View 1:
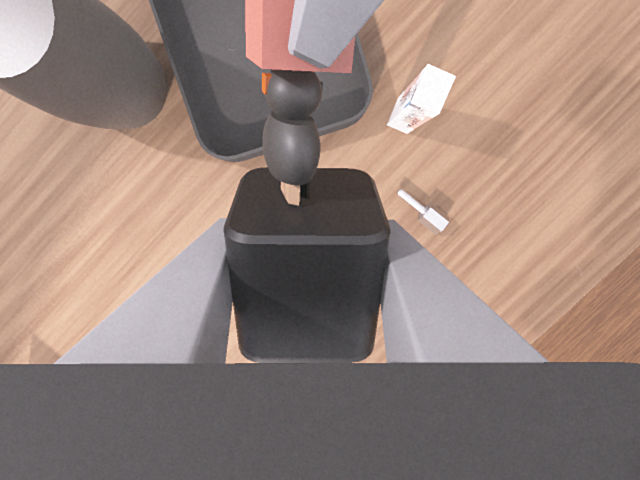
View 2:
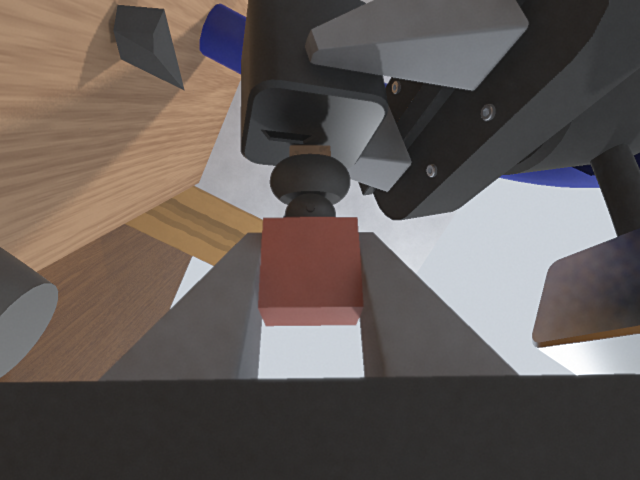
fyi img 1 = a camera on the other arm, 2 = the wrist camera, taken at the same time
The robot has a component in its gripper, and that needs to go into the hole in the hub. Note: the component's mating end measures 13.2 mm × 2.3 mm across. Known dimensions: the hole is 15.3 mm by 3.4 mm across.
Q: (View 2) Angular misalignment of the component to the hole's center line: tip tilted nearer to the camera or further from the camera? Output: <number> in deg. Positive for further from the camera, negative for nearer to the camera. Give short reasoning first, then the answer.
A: Tip at [310, 147]
50 mm back along its center line: [310, 295]
If it were straight, that would be at [321, 298]
The difference has a component of 3.2 px nearer to the camera
At about 0.92 px/mm, that's 3.2 / 0.92 = 3.5 mm
Its rear end leans asin(3.5 / 50) = 4° that way, so its tip points further from the camera
Answer: +4
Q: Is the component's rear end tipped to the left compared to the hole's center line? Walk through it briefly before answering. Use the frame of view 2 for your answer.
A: Tip at [310, 147]
50 mm back along its center line: [310, 295]
If it were straight, that would be at [321, 298]
The difference has a component of 10.2 px to the left
At about 3.69 px/mm, that's 10.2 / 3.69 = 2.8 mm
Its rear end leans asin(2.8 / 50) = 3° that way, so its tip points to the right
Answer: Yes
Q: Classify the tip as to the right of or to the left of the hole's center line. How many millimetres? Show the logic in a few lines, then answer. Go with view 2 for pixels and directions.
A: Tip at [310, 147], hole at [287, 137]
Gap along the axis ≈ 0.6 mm
Pushed straight in, it lands at [309, 146]
Its miss has a component of 21.6 px to the right
Scale that way ≈ 3.14 px/mm
Offset = 21.6 / 3.14 = 6.9 mm
Answer: Right, 6.9 mm
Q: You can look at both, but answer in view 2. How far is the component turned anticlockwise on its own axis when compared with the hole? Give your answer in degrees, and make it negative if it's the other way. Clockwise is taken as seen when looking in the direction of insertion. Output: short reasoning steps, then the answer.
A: Across its tip, its midline runs from [291, 147] to [328, 147]
Matched to the hole, that would run from [292, 144] to [327, 150]
So it's rolled about 14° anticlockwise
Answer: +14
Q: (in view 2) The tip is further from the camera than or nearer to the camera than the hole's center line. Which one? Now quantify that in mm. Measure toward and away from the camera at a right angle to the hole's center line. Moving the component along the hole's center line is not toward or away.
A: Further, 4.9 mm
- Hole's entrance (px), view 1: [300, 184]
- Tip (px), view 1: [288, 195]
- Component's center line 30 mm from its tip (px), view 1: [293, 69]
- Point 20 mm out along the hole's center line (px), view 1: [300, 110]
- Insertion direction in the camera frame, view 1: [-0.02, 0.84, 0.54]
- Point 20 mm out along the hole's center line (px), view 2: [290, 193]
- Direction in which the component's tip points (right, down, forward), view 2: [-0.02, -0.89, 0.45]
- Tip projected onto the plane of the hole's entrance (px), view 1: [288, 197]
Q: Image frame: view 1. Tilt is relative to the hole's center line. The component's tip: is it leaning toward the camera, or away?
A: toward
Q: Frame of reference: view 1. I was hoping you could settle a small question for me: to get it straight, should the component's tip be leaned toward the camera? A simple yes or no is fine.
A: No
